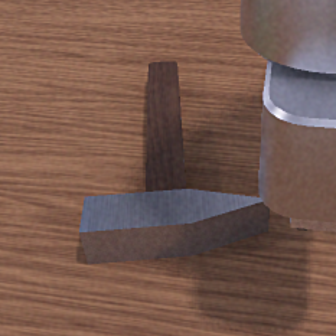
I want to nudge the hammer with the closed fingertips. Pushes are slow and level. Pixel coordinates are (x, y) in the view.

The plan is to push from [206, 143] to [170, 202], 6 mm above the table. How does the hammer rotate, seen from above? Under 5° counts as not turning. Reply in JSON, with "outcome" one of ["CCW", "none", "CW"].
{"outcome": "CCW"}
